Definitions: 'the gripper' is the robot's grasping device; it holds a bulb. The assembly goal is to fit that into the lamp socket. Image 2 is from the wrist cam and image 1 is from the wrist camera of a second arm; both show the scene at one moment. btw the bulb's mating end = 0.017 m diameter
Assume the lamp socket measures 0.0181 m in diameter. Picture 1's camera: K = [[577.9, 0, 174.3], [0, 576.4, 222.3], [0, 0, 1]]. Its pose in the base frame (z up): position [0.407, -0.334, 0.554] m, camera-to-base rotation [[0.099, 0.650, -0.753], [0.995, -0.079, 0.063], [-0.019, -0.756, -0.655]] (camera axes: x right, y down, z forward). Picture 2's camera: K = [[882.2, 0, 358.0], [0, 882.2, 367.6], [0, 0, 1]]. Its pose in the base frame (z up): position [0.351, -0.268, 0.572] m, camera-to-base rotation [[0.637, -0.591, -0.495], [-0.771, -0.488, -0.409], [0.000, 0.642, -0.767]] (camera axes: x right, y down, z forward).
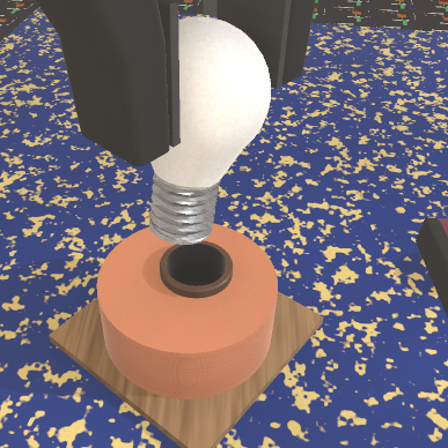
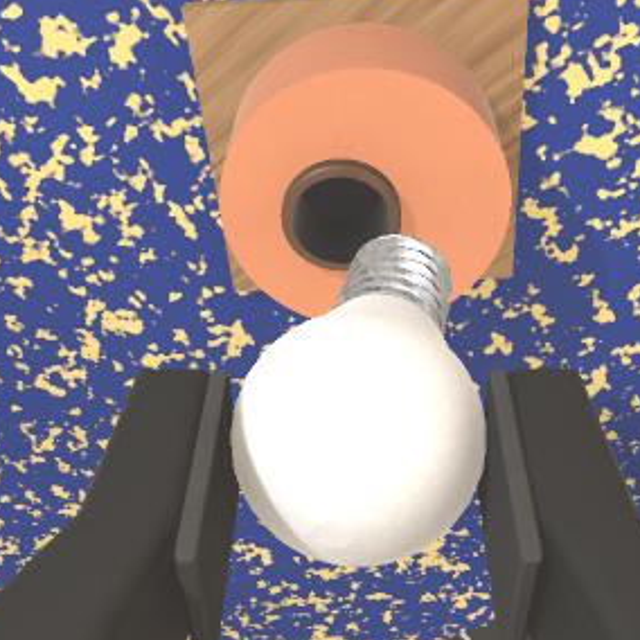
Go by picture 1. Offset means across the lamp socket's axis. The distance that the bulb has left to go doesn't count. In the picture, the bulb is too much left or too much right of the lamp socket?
Too much left
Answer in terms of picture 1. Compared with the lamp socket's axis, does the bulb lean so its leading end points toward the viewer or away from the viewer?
toward
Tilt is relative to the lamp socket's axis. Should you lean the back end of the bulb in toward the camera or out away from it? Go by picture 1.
toward
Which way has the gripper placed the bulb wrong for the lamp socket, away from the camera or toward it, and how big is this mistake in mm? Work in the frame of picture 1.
Toward the camera, 9.6 mm.
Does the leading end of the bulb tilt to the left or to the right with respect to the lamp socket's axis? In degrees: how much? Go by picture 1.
left, 7 degrees
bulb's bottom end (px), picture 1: (180, 227)
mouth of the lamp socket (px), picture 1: (196, 263)
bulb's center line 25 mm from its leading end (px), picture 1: (191, 140)
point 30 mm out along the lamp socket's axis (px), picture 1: (196, 183)
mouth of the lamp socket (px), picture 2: (341, 221)
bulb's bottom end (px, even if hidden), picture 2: (401, 276)
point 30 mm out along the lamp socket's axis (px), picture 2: (338, 320)
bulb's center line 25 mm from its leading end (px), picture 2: (374, 377)
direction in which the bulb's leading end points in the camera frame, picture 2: [0.19, -0.64, 0.75]
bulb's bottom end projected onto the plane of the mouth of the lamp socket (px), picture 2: (396, 205)
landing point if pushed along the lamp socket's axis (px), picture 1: (181, 287)
